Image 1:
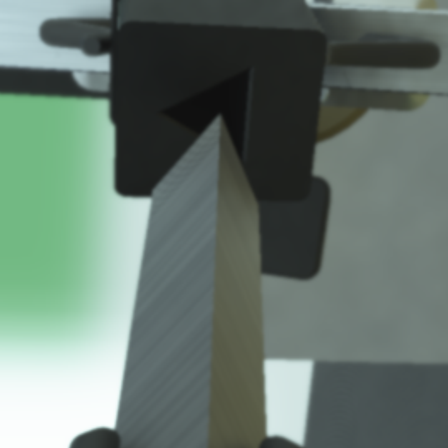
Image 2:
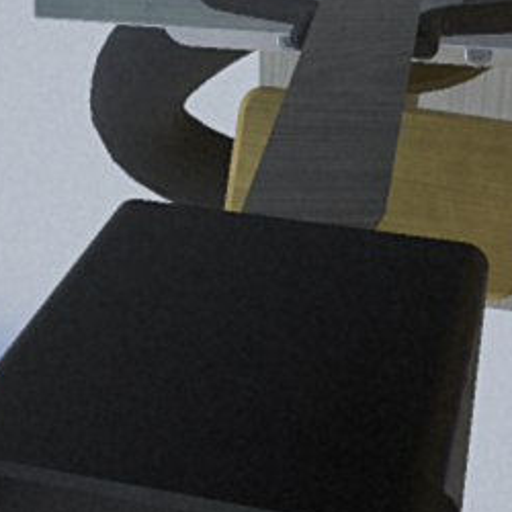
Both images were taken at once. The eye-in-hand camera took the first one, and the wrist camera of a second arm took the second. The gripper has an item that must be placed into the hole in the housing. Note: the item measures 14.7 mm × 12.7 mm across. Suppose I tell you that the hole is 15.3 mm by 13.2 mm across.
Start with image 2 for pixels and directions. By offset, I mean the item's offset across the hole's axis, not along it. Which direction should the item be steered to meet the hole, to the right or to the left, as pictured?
It should be steered to the right.

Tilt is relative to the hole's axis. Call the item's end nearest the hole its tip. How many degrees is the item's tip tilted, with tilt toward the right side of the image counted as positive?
5°
